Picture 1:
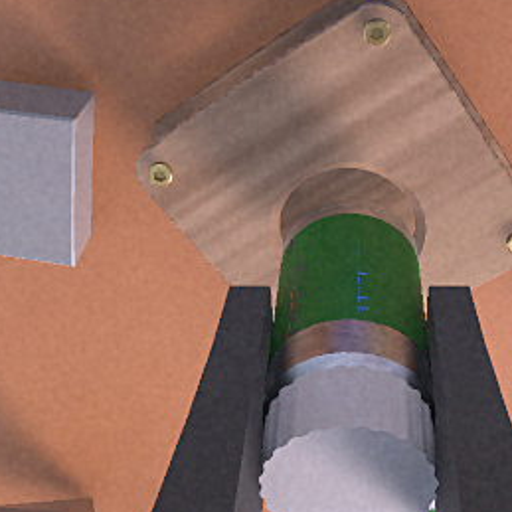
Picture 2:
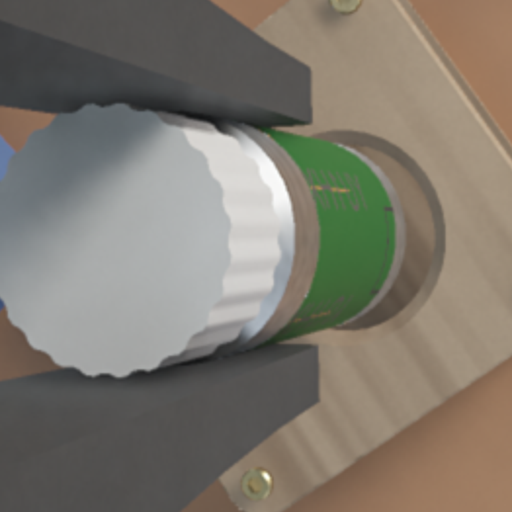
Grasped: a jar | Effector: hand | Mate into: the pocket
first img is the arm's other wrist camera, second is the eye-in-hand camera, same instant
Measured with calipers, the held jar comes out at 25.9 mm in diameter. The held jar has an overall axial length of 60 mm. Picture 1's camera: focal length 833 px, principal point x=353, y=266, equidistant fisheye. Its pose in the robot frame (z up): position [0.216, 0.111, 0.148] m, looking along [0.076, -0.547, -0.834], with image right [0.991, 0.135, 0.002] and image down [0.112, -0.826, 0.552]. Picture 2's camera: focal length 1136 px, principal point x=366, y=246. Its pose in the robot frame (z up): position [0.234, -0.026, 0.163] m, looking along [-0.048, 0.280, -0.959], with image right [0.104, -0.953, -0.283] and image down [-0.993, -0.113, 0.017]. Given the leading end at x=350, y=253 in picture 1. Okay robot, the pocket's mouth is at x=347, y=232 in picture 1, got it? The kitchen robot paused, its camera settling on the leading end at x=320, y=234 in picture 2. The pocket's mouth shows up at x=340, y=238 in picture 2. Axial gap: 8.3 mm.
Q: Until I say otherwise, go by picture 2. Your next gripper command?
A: It's lined up and straight, so push it straight in.

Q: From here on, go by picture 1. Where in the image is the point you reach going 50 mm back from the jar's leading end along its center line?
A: x=348, y=438

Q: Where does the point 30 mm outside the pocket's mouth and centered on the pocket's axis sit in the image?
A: x=346, y=322

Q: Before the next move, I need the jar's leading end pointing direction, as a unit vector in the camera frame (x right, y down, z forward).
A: [0.00, -0.55, 0.83]

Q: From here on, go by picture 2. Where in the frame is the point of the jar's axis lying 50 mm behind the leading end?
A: x=155, y=239

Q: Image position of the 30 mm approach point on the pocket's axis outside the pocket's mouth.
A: x=265, y=240

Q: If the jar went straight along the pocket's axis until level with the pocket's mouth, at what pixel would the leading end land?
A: x=338, y=234

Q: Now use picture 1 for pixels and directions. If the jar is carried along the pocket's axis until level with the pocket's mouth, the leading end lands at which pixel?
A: x=350, y=230
